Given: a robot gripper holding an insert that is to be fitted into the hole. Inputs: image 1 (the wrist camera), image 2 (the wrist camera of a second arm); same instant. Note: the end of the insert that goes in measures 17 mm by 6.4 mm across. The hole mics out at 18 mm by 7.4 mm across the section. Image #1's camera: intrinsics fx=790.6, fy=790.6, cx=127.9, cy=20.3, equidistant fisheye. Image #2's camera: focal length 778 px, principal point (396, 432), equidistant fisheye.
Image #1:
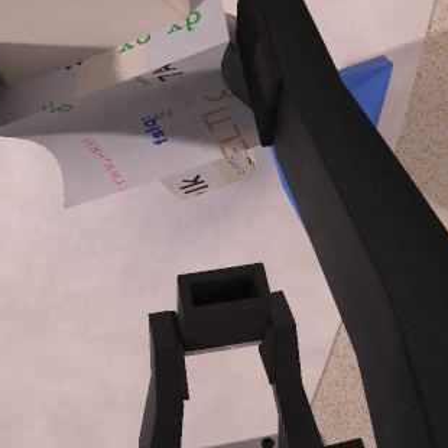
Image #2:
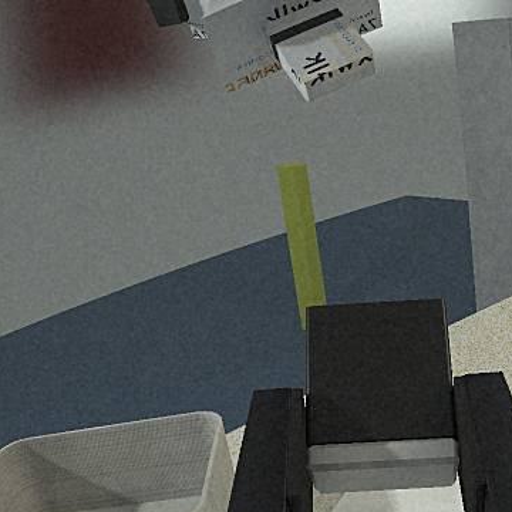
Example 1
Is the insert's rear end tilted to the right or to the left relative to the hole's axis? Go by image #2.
left
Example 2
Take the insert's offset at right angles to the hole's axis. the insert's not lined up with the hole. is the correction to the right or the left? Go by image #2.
to the right
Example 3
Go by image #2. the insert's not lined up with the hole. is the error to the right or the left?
to the left
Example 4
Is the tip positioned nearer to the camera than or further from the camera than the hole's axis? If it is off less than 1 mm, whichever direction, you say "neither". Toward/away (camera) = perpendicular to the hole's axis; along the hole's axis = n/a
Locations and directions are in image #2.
nearer
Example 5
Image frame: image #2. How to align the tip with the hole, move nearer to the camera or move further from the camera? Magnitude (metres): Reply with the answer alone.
0.003 m further
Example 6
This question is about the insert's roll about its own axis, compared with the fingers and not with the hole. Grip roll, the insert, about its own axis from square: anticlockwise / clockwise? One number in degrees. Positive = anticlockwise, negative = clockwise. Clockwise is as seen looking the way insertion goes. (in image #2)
-1
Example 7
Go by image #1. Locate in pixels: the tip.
(216, 174)
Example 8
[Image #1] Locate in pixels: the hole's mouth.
(224, 290)
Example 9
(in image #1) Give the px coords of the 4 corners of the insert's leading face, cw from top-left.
(178, 174), (251, 149), (256, 175), (181, 199)
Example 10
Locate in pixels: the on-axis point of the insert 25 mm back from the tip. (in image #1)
(162, 111)
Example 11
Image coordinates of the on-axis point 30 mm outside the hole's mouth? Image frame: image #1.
(231, 234)
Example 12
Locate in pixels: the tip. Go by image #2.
(341, 77)
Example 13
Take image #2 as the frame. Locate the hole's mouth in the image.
(376, 321)
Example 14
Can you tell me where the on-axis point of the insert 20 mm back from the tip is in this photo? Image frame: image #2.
(303, 29)
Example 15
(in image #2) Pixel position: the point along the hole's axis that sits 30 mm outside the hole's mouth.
(370, 189)
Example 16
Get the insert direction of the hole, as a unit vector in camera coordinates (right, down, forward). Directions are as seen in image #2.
[0.05, 0.93, -0.37]
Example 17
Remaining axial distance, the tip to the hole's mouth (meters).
0.060 m
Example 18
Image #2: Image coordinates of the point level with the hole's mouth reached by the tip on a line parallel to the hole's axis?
(345, 315)
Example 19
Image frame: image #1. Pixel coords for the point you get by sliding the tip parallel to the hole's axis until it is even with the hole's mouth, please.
(206, 302)
